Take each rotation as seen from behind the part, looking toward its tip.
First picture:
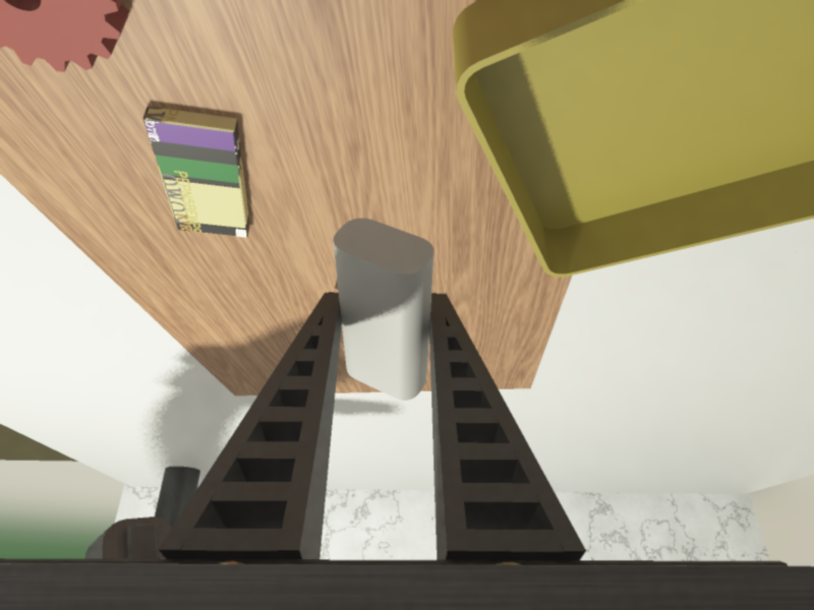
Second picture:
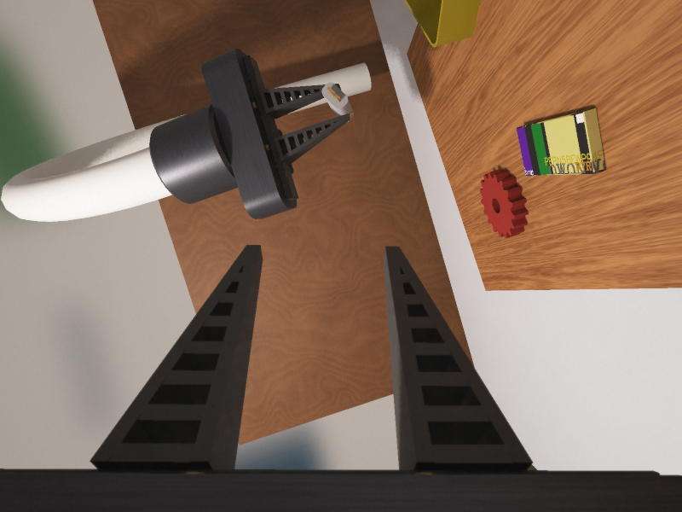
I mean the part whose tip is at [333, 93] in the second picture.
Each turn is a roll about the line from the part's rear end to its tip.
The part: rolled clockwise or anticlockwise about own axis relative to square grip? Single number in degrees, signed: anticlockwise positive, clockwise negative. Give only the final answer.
-28.5
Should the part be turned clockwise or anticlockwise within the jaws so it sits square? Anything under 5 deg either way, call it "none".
anticlockwise
